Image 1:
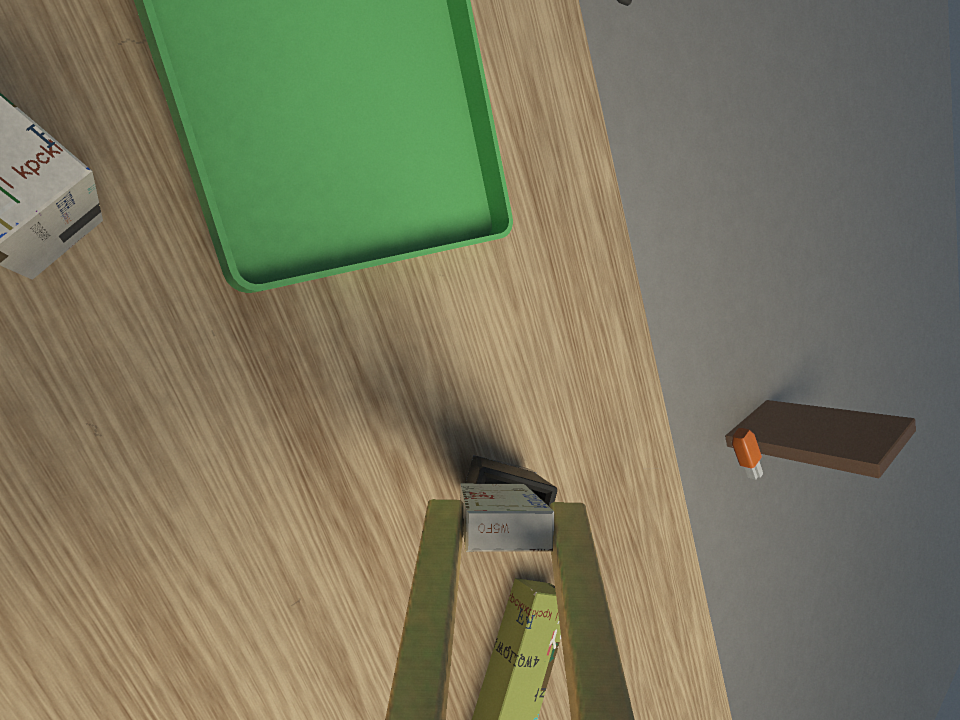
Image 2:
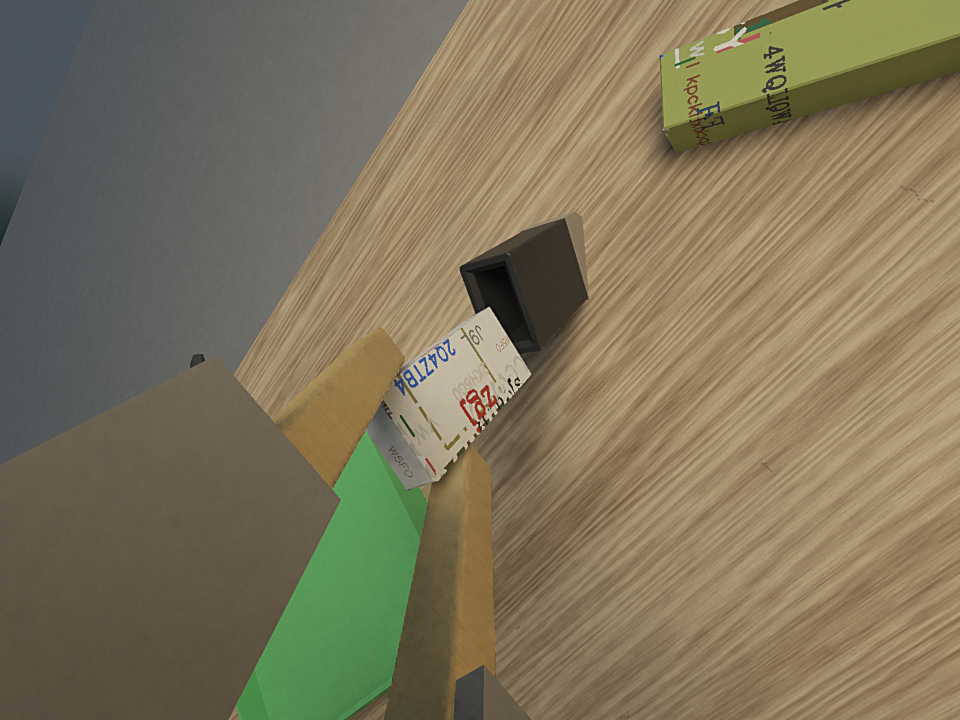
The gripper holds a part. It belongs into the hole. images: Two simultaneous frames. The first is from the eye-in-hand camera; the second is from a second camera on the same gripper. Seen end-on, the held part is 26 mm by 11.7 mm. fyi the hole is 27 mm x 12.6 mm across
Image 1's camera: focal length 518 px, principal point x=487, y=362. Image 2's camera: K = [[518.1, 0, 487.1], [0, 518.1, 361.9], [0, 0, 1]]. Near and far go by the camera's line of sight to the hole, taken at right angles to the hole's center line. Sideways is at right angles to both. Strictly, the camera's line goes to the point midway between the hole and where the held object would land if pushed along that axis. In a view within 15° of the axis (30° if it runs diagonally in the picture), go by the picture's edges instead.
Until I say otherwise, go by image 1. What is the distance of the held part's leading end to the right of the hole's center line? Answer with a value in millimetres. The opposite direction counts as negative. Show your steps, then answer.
Tip at x=492, y=498, hole at x=513, y=500
Gap along the axis ≈ 9.2 mm
Pushed straight in, it lands at x=490, y=494
Its miss has a component of 23.3 px left
Scale that way ≈ 2.34 px/mm
Offset = 23.3 / 2.34 = 10.0 mm
Answer: -10.0
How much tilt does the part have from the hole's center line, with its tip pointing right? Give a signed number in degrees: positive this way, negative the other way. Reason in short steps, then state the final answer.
Tip at x=492, y=498
50 mm back along its center line: x=506, y=524
If it were straight, that would be at x=506, y=524
The difference has a component of 0.0 px right
At about 3.19 px/mm, that's 0.0 / 3.19 = 0.0 mm
Its rear end leans asin(0.0 / 50) = 0° that way
Answer: 0
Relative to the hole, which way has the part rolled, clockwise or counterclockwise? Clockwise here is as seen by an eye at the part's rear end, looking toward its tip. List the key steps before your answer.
Across its tip, its midline runs from x=461, y=498 to x=522, y=498
Matched to the hole, that would run from x=462, y=490 to x=521, y=506
So it's rolled about 15° counterclockwise
Answer: counterclockwise
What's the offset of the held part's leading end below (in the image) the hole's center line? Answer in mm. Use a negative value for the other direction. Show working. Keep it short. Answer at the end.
Tip at x=492, y=498, hole at x=513, y=500
Gap along the axis ≈ 9.2 mm
Pushed straight in, it lands at x=490, y=494
Its miss has a component of 6.1 px toward the top of the picture
Scale that way ≈ 2.4 px/mm
Offset = 6.1 / 2.4 = 2.5 mm
Answer: -2.5
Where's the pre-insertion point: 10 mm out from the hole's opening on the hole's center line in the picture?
x=516, y=504
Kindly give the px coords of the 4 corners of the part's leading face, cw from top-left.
x=462, y=485, x=522, y=485, x=521, y=511, x=461, y=511
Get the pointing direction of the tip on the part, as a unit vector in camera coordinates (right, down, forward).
[-0.08, 0.09, 0.99]
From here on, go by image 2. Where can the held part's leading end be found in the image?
x=498, y=346
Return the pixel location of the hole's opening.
x=499, y=308
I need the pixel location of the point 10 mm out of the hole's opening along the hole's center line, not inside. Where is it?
x=486, y=319
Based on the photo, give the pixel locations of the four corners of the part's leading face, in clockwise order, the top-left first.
x=467, y=321, x=489, y=308, x=529, y=372, x=506, y=382
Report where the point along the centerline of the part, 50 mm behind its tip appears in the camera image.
x=413, y=424
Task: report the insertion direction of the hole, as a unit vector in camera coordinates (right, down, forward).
[0.45, -0.42, 0.79]
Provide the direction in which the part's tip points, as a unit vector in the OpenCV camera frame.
[0.45, -0.42, 0.79]
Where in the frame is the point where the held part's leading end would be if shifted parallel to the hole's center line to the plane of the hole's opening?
x=509, y=336
